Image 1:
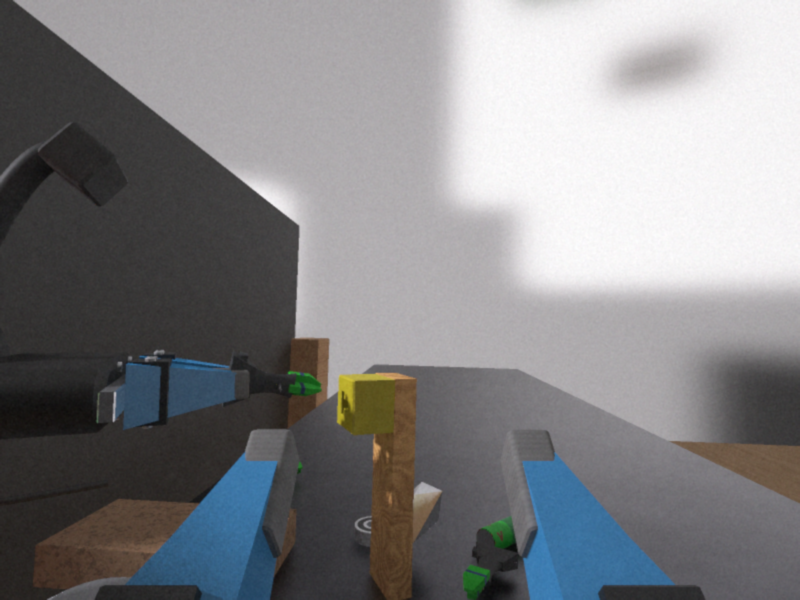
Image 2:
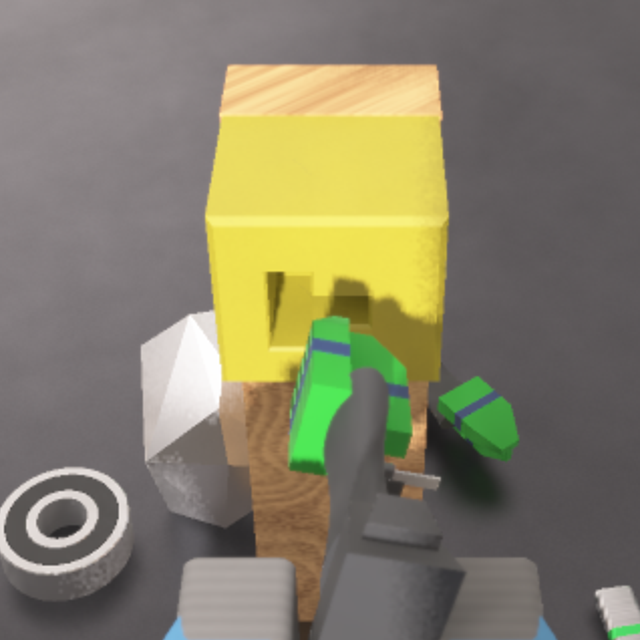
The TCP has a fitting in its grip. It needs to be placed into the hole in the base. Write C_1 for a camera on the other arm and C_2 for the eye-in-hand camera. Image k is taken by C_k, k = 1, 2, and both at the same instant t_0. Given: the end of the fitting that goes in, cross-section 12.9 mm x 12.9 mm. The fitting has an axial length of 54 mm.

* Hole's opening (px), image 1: [344, 404]
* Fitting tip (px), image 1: [320, 388]
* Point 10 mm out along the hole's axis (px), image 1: [328, 404]
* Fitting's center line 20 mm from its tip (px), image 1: [288, 385]
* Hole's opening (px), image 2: [318, 312]
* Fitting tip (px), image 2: [350, 337]
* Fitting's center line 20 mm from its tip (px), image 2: [354, 436]
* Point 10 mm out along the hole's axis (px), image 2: [316, 360]
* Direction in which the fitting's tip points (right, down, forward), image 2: [-0.03, -0.49, 0.87]
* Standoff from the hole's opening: 16.8 mm
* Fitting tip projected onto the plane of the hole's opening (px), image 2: [351, 255]
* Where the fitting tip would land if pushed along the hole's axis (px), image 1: [347, 388]

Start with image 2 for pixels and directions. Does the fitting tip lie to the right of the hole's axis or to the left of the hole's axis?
Right

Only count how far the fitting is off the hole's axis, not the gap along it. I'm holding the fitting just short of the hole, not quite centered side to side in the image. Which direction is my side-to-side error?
Rightward.

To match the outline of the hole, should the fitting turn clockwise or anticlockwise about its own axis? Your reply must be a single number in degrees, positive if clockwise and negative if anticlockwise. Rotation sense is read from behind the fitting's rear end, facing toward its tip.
-13.8

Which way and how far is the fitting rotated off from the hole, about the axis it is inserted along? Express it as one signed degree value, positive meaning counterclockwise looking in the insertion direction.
-13.8°

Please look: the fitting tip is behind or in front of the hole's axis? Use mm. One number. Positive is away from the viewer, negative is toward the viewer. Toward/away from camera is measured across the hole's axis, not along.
-11.0

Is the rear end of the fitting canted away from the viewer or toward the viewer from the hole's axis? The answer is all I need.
Toward

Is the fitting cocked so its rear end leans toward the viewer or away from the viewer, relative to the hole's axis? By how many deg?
Toward, 8.3 degrees

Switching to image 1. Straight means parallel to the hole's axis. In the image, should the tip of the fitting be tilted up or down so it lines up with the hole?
up

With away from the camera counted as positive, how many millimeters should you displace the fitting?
6.5 mm

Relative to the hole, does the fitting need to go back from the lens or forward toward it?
Back from the lens, 6.5 mm.
